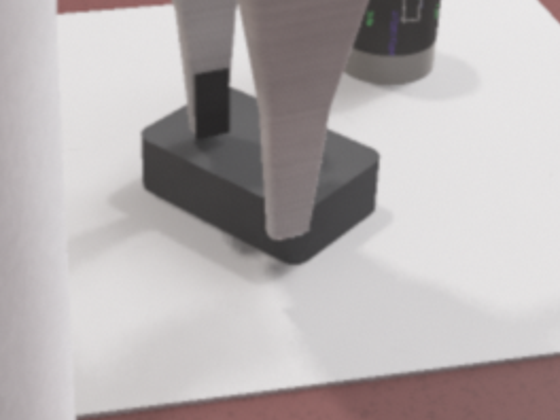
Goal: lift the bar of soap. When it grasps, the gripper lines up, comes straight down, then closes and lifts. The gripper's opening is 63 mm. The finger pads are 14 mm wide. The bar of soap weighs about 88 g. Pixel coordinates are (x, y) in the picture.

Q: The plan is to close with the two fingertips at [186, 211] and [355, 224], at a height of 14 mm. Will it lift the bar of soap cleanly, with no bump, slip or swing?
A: No
